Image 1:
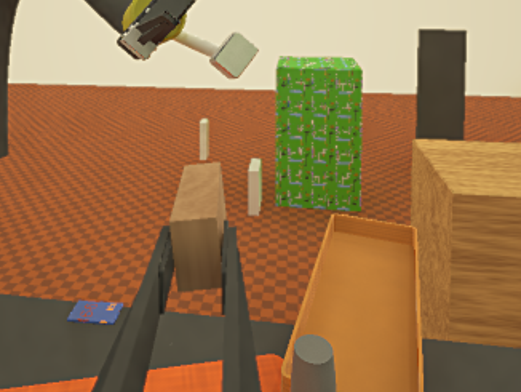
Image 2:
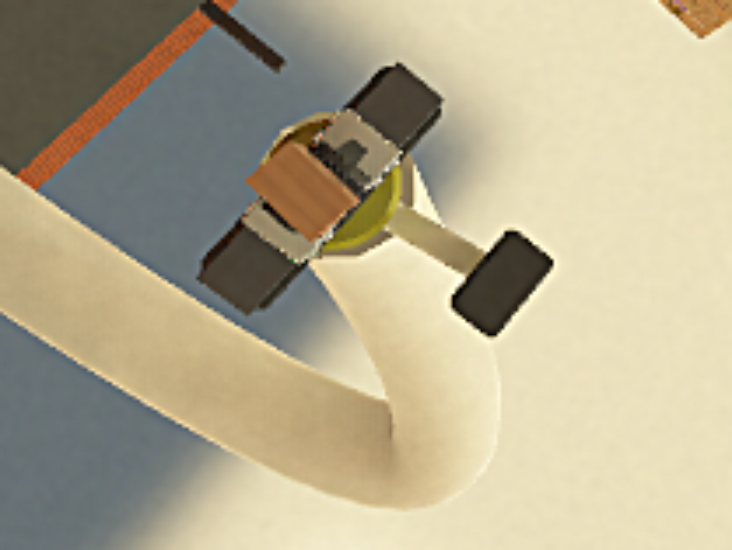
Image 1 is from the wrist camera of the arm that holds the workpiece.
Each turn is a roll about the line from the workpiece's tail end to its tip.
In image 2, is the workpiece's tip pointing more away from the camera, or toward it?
Toward
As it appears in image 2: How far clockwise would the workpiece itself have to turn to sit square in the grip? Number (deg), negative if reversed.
-6
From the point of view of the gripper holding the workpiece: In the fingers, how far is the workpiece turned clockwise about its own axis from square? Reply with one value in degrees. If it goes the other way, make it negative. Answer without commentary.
-6
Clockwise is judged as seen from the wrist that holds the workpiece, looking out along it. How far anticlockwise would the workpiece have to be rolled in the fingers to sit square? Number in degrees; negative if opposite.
-6
